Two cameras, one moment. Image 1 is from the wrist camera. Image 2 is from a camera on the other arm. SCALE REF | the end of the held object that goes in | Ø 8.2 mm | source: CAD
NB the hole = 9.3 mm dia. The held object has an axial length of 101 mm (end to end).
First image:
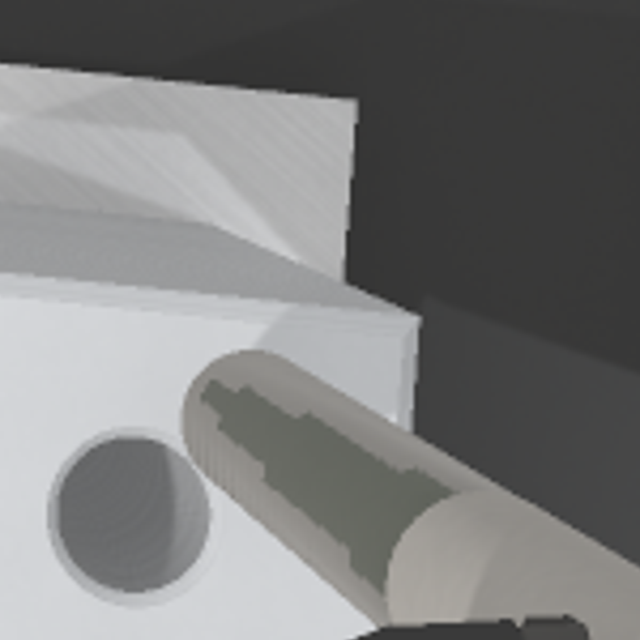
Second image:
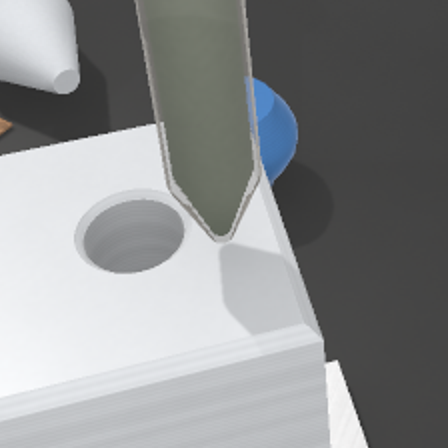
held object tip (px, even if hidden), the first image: [224, 401]
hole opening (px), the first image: [135, 516]
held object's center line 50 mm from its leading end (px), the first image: [486, 592]
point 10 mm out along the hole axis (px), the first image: [168, 552]
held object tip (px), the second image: [222, 234]
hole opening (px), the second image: [133, 229]
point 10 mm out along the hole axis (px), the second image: [116, 148]
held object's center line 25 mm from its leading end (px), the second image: [191, 6]
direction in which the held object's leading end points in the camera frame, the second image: [0.04, 0.80, 0.60]
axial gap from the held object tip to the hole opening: 1.3 mm
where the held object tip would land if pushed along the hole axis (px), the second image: [223, 245]
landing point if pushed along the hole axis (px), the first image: [219, 398]
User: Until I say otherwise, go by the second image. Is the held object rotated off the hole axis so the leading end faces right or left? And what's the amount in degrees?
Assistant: 0°
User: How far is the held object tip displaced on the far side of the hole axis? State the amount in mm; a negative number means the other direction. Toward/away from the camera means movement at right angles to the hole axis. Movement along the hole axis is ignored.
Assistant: -4.0
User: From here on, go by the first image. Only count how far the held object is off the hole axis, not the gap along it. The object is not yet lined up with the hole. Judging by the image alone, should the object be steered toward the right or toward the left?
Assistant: Toward the left
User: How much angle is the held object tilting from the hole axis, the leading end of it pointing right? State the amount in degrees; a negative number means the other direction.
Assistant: 0
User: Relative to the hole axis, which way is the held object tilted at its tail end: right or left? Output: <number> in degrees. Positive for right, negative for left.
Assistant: 0
